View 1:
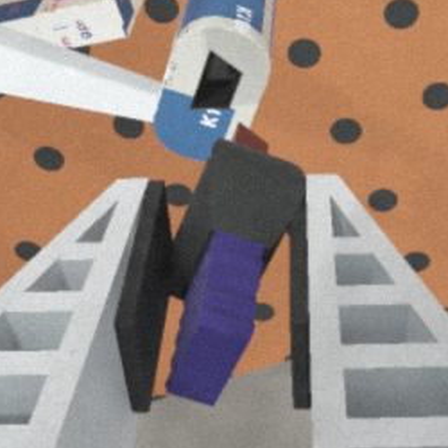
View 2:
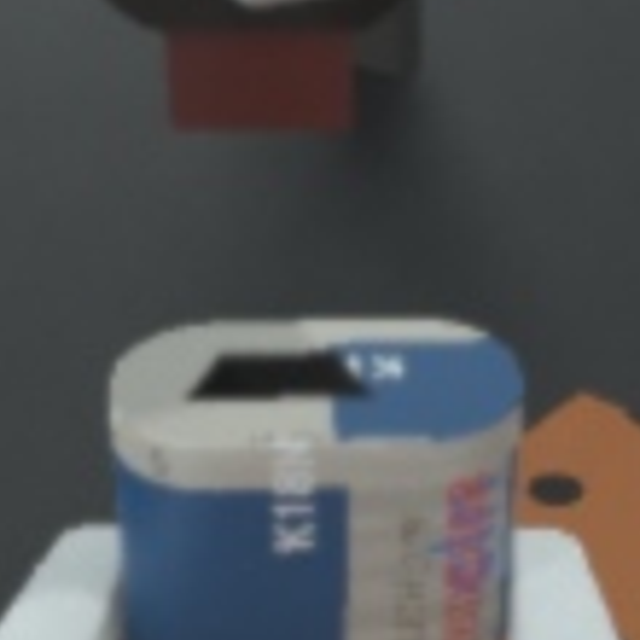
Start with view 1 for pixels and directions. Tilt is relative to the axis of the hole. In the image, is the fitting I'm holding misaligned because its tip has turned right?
Yes
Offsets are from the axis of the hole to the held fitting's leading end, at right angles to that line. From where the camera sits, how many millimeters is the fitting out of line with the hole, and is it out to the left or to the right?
6 mm, to the right
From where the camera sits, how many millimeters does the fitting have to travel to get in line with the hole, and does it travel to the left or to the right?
6 mm, to the left
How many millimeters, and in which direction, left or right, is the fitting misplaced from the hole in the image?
6 mm, right
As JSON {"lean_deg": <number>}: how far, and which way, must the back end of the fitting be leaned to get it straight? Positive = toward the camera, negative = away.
{"lean_deg": -2}
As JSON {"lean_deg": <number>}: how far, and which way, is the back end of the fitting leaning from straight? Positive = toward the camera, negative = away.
{"lean_deg": 2}
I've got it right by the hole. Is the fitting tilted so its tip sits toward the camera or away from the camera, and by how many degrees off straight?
Tip away from the camera, 2°
